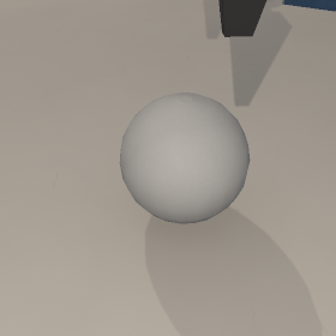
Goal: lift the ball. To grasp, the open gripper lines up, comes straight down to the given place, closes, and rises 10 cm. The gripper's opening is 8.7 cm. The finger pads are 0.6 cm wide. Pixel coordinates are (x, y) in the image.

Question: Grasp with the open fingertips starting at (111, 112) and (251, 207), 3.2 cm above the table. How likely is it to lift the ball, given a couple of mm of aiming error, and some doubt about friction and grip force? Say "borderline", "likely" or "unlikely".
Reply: likely
